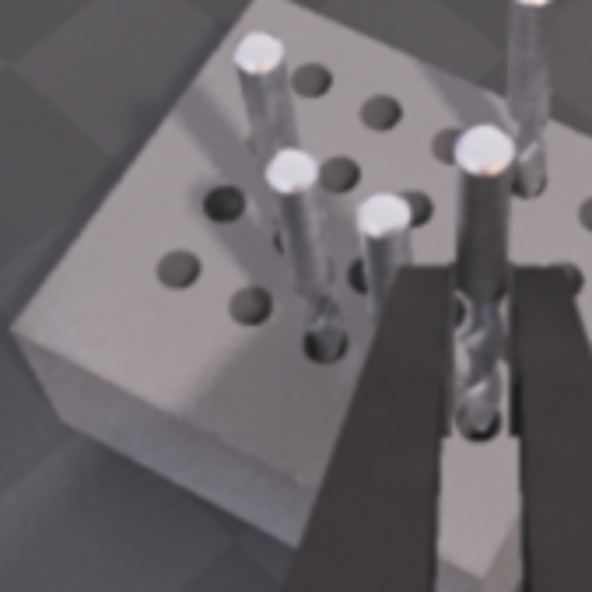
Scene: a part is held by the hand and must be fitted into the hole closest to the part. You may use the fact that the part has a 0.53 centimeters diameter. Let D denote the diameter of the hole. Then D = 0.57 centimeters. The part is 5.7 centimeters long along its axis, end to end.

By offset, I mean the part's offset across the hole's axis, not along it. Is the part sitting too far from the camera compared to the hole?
No
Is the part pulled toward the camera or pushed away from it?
pulled
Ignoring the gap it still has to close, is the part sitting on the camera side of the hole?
Yes
